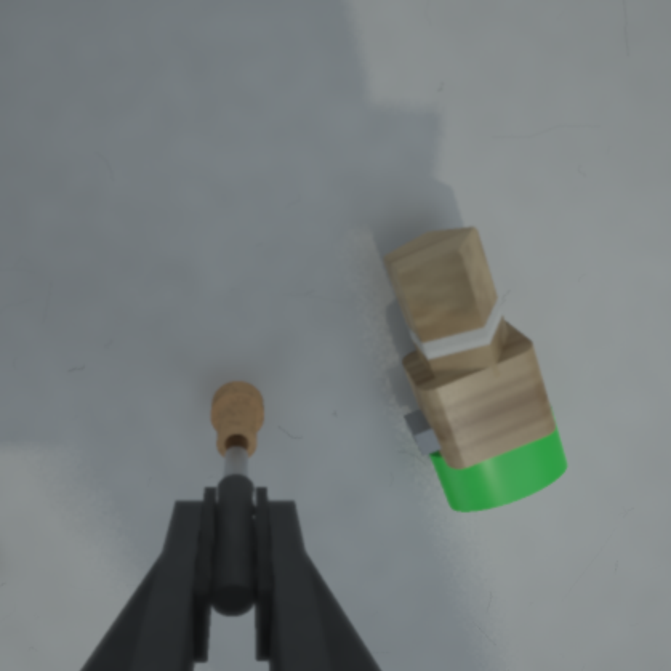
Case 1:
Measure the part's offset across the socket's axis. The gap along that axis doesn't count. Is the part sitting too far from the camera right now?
Yes
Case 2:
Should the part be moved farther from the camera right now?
No
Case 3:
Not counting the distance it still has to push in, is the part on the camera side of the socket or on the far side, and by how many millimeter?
On the far side, 1.5 mm.
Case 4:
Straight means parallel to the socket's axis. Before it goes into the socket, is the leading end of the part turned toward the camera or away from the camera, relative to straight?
toward
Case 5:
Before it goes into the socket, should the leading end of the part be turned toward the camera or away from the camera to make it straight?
away
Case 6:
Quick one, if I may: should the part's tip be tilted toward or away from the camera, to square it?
Away
